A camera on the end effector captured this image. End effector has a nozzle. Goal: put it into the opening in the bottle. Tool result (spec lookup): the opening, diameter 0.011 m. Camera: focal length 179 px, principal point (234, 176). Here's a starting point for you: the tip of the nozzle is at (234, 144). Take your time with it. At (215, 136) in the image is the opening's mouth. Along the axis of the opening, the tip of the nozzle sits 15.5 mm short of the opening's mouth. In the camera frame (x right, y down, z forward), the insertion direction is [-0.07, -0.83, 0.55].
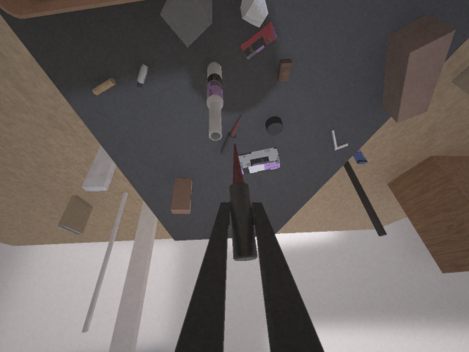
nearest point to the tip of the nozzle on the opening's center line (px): (215, 147)
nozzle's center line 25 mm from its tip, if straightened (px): (236, 164)
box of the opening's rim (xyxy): [210, 132, 220, 139]
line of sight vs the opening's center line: 44°
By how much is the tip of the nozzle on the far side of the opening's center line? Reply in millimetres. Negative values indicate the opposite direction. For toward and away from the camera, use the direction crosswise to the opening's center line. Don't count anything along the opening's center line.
-2.8
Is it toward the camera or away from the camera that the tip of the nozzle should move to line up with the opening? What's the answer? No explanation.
away
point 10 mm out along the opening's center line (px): (215, 143)
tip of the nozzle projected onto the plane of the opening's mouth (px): (233, 133)
